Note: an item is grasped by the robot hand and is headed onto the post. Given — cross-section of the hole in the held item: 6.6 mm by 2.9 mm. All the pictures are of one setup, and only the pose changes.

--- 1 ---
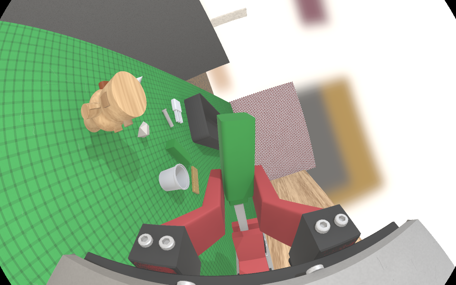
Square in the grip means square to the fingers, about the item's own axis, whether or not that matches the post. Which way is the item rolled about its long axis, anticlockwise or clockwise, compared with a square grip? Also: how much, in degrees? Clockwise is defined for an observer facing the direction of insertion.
Anticlockwise, 11 degrees
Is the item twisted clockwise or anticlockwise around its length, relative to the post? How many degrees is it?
Anticlockwise, 11 degrees
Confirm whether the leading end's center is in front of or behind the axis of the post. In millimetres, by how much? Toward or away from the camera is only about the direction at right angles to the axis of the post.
0 mm
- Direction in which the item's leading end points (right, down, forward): [0.05, 0.93, 0.37]

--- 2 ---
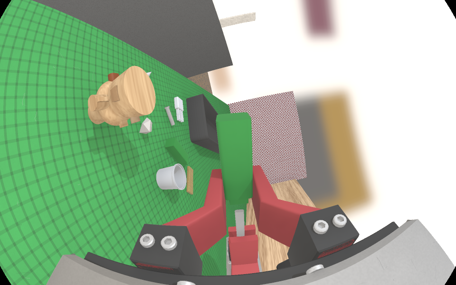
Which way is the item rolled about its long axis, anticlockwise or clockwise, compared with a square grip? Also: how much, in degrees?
0 degrees
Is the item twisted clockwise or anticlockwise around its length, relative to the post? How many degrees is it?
0 degrees
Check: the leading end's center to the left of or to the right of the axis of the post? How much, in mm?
0 mm
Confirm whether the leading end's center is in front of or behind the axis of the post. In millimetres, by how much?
0 mm
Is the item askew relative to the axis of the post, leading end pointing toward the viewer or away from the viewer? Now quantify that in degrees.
0 degrees
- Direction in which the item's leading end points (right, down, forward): [0.08, 0.92, 0.37]

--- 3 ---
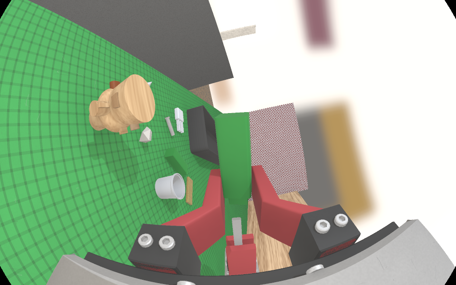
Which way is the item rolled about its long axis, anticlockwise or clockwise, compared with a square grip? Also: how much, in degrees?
Clockwise, 10 degrees
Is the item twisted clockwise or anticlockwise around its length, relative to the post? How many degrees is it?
Clockwise, 10 degrees
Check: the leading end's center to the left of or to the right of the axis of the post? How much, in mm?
Right, 3 mm
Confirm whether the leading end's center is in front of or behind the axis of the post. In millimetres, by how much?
Behind, 2 mm
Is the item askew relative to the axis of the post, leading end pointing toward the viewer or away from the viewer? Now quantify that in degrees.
0 degrees
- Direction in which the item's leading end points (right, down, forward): [0.08, 0.95, 0.30]

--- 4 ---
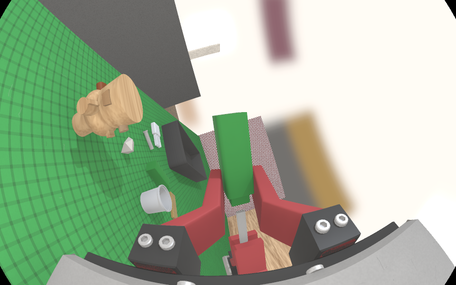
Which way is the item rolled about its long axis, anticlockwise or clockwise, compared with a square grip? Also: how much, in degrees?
Anticlockwise, 13 degrees
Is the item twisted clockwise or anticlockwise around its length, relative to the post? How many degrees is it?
0 degrees
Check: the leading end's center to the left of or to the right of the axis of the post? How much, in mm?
0 mm
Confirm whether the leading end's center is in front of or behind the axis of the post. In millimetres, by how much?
0 mm
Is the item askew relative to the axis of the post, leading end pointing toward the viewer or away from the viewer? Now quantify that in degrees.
0 degrees
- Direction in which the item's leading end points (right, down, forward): [0.13, 0.97, 0.20]

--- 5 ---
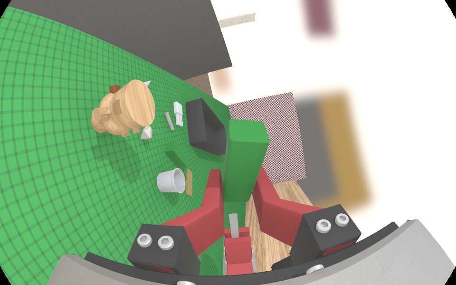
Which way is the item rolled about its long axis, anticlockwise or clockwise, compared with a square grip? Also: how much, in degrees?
Clockwise, 1 degree
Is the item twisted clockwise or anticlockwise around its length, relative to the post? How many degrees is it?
0 degrees
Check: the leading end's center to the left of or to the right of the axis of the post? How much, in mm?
Right, 2 mm
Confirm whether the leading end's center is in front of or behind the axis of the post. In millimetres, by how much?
In front, 2 mm
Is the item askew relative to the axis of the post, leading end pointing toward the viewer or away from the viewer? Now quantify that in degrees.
Away, 18 degrees
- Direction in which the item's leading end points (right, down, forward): [-0.09, 0.77, 0.63]

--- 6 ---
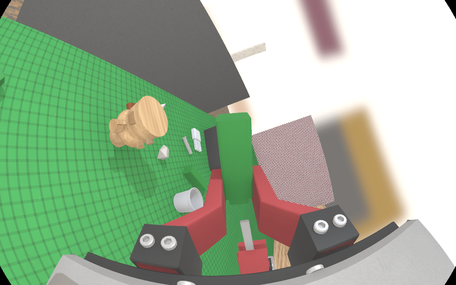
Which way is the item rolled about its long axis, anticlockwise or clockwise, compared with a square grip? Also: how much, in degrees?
Clockwise, 1 degree
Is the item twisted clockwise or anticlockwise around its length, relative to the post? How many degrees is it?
Anticlockwise, 5 degrees
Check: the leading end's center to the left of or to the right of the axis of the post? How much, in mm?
Left, 1 mm
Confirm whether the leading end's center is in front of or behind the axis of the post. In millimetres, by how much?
Behind, 1 mm
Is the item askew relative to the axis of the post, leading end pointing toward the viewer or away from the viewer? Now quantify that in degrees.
Away, 13 degrees
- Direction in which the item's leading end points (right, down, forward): [0.08, 0.92, 0.37]

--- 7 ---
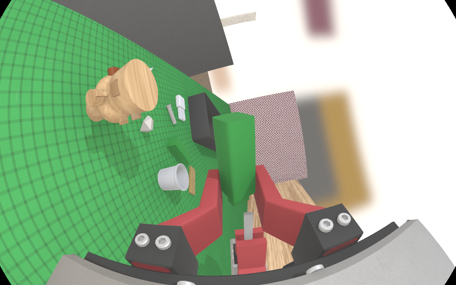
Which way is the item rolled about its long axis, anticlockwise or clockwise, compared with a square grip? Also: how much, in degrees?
Anticlockwise, 29 degrees
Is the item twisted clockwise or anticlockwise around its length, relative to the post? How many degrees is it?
Anticlockwise, 29 degrees
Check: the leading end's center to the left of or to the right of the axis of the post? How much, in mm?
Left, 6 mm
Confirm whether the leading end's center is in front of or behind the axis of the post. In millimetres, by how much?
Behind, 6 mm
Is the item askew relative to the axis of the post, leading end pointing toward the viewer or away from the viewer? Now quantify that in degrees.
0 degrees
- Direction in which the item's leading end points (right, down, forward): [0.08, 0.92, 0.38]
